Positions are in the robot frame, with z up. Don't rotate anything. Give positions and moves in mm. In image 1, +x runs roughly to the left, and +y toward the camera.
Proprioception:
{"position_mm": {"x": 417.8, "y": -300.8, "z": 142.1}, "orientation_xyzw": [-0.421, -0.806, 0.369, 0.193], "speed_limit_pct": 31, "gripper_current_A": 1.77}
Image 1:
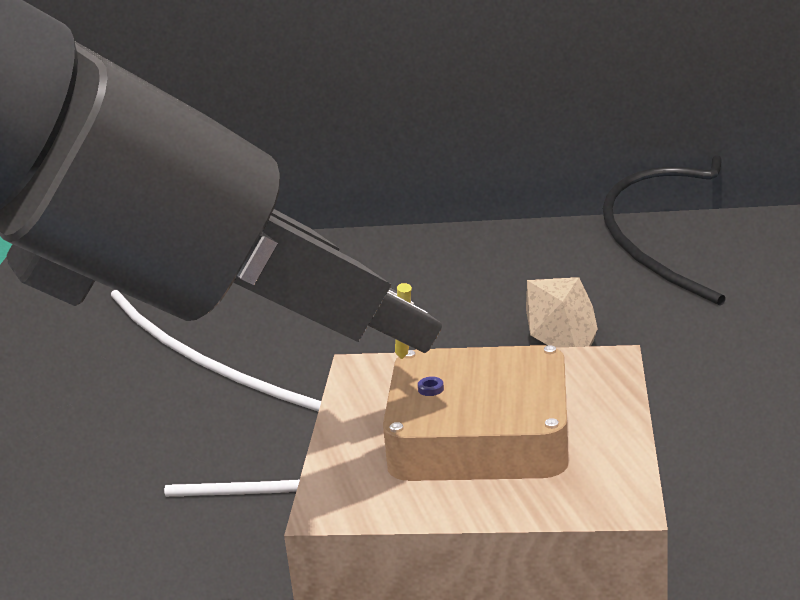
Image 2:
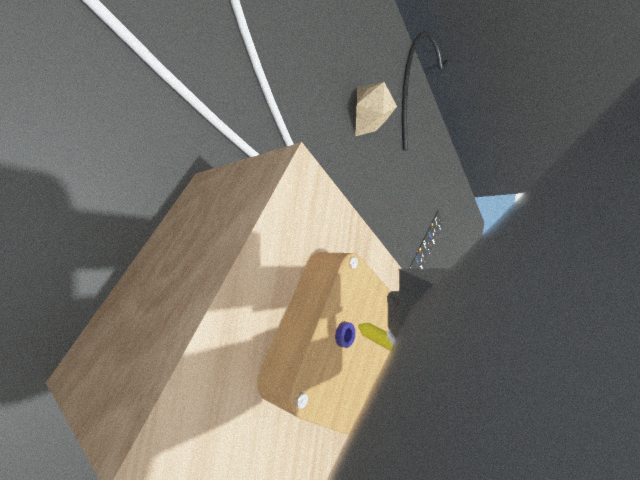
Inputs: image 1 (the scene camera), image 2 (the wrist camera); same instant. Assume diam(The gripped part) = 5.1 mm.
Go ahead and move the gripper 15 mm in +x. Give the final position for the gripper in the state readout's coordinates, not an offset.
{"x": 432.8, "y": -300.8, "z": 142.1}

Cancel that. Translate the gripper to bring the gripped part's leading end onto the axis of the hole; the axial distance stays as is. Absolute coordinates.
{"x": 407.6, "y": -299.0, "z": 142.1}

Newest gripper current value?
1.77 A
